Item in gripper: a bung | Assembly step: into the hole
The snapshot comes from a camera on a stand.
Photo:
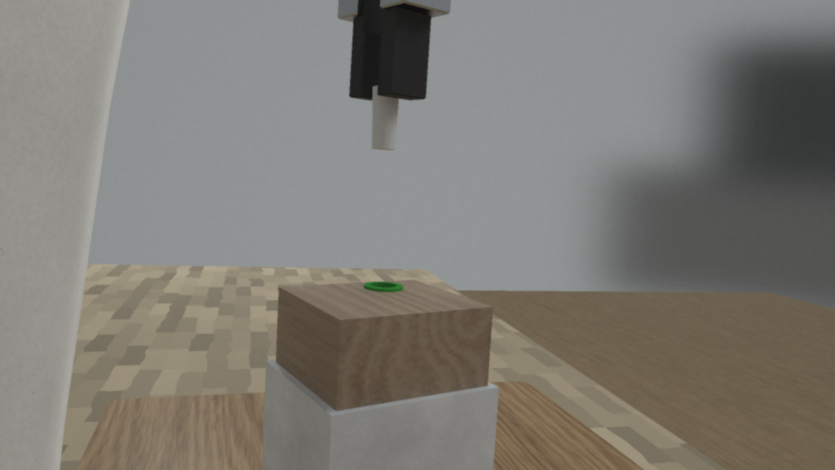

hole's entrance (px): (383, 284)
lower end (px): (383, 149)
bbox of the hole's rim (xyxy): [370, 282, 396, 287]
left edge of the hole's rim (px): (370, 284)
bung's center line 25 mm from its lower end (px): (385, 104)
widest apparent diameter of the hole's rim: 27 px
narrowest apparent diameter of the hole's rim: 5 px
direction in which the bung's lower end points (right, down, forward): [-0.04, 1.00, 0.07]
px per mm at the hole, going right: 1.8
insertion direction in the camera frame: [-0.06, 0.99, 0.10]
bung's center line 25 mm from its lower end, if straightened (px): (385, 104)
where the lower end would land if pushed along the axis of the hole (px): (376, 282)
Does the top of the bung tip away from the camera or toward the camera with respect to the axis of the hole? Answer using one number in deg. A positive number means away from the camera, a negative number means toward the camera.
1.5
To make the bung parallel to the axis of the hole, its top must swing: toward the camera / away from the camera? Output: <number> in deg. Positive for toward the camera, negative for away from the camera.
1.5
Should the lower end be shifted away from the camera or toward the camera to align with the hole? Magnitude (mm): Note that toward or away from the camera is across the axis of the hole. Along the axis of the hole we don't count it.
Can't tell exactly from this view: probably between 14 mm toward and 1 mm toward. I'd look again from closer, or from another side.
